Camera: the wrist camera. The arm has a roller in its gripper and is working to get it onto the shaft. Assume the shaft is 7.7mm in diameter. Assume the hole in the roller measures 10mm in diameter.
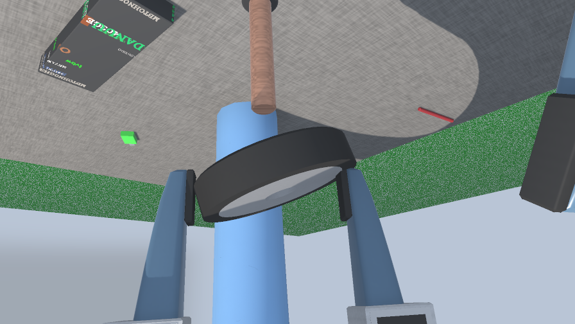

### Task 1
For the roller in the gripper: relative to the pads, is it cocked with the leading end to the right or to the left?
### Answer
Left

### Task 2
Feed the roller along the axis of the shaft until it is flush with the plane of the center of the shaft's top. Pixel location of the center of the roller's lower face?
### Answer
[268, 109]

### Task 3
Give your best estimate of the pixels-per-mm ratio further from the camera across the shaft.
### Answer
1.6

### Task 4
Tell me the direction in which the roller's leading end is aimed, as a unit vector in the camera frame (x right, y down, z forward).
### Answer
[-0.35, -0.91, 0.24]

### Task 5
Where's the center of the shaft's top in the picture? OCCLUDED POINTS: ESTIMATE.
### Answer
[263, 109]

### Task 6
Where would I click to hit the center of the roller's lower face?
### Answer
[270, 162]

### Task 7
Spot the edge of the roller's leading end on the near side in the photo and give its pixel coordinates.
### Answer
[272, 135]

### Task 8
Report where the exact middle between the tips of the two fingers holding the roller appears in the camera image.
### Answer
[268, 171]

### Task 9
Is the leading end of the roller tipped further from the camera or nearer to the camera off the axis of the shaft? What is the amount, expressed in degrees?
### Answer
Nearer, 5°

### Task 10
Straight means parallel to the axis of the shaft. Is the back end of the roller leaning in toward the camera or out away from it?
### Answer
away

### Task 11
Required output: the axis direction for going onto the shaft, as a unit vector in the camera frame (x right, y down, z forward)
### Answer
[-0.05, -0.93, 0.36]

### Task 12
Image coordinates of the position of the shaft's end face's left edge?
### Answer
[252, 109]

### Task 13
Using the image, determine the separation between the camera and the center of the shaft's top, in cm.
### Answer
11.1 cm

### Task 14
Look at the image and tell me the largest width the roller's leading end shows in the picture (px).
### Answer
160 px

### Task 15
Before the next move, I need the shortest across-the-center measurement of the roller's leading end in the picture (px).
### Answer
42 px

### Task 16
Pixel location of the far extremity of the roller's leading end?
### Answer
[269, 181]

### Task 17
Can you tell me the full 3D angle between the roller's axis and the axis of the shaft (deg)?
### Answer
18°
